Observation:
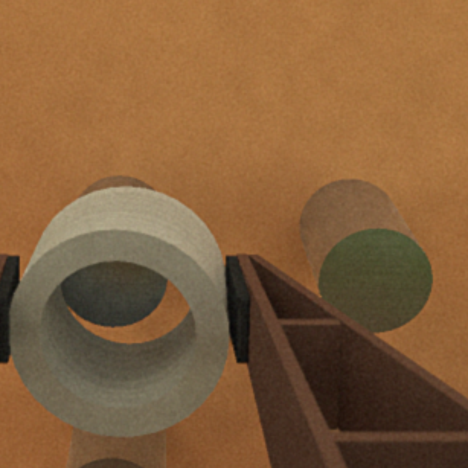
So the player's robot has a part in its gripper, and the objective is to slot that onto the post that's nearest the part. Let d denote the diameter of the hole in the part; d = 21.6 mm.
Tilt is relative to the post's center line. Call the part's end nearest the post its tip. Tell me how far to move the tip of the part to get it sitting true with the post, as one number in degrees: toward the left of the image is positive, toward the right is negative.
2°
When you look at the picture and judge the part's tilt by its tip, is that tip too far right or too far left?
The tip is too far right.
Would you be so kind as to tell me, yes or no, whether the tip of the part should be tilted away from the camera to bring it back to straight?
No
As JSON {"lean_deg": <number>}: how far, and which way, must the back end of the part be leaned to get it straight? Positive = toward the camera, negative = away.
{"lean_deg": -2}
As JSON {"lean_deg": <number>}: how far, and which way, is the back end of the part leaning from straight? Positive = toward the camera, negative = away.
{"lean_deg": 2}
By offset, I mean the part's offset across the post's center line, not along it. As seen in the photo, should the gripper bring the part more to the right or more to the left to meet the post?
It should bring it more to the left.
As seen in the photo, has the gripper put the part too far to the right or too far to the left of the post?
It has put it too far to the right.
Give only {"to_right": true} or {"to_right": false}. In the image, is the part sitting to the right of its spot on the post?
{"to_right": true}
